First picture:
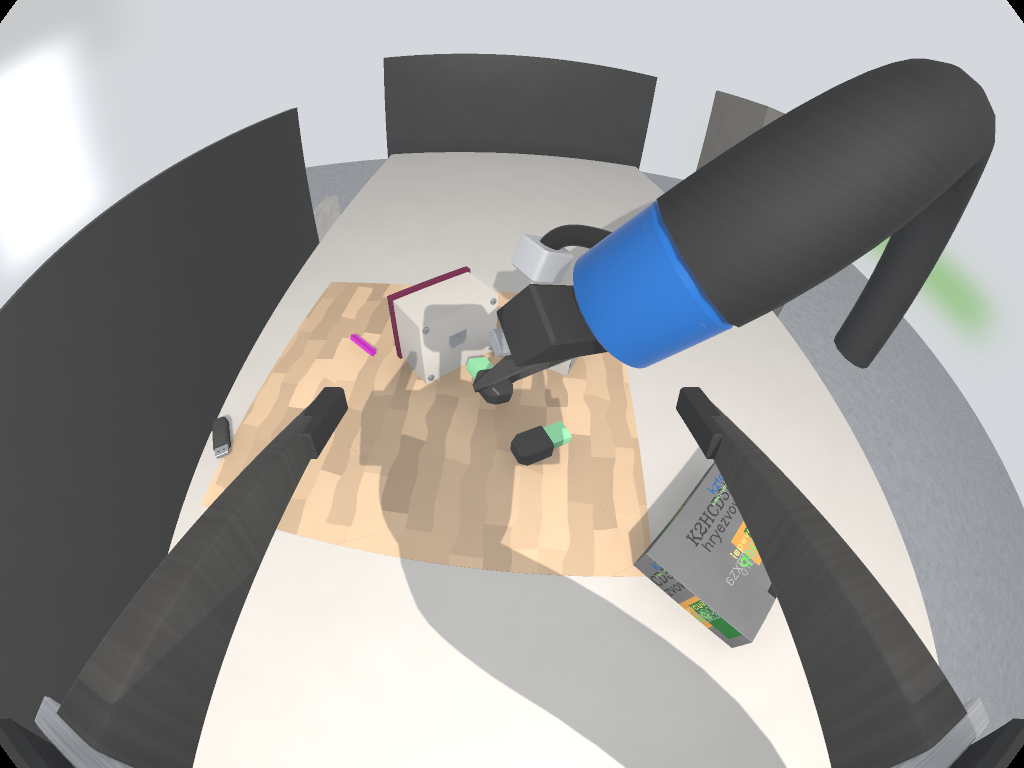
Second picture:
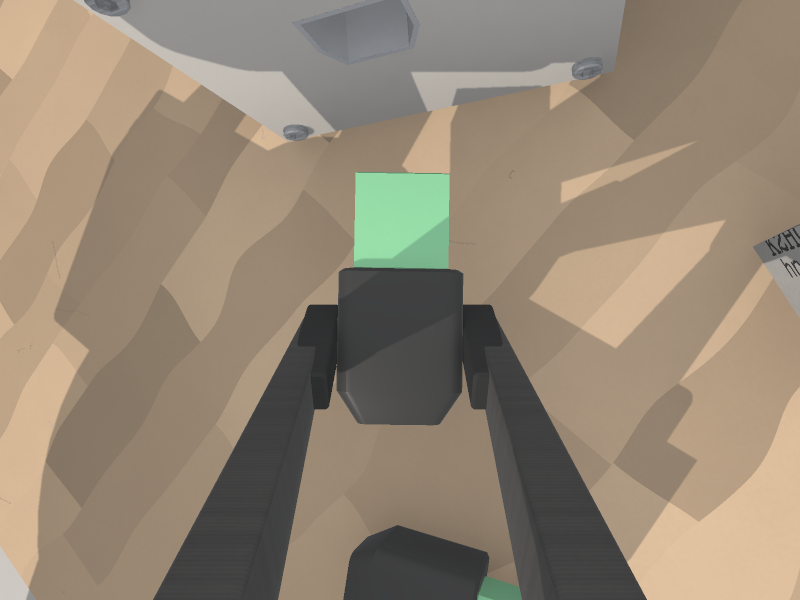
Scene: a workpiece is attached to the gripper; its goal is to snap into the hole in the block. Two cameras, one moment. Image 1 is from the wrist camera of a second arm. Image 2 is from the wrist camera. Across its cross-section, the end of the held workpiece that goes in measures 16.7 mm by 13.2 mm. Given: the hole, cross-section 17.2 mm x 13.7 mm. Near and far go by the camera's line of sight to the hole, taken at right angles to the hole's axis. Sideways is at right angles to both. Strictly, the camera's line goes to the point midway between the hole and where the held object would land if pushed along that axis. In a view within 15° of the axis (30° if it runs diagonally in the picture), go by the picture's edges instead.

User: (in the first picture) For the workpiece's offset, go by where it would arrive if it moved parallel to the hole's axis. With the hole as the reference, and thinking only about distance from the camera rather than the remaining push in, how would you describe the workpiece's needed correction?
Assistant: Closer to the camera
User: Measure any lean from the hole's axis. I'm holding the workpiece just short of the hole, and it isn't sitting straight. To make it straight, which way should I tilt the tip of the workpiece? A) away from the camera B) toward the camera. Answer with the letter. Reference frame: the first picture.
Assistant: B
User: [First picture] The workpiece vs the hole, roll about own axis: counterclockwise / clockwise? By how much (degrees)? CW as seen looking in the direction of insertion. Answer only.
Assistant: clockwise, 19°
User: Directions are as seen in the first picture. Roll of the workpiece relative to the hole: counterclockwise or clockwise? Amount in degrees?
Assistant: clockwise, 19°
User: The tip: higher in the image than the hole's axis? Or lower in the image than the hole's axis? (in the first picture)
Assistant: lower
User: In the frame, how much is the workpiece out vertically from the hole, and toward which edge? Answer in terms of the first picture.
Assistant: 5.3 mm, toward the bottom edge
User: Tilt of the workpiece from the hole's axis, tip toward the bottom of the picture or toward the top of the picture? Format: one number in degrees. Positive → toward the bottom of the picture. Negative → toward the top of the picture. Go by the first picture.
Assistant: -5
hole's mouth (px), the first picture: (458, 339)
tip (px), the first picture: (474, 363)
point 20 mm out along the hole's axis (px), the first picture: (471, 351)
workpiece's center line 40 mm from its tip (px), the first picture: (500, 394)
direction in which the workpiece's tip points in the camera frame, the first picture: [-0.57, -0.63, 0.53]
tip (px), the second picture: (402, 182)
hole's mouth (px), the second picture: (364, 33)
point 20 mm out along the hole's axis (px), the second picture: (371, 145)
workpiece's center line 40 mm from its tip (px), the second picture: (398, 392)
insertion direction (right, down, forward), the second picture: [-0.07, -0.99, 0.08]
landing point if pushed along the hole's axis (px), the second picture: (393, 66)
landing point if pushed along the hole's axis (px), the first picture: (459, 349)
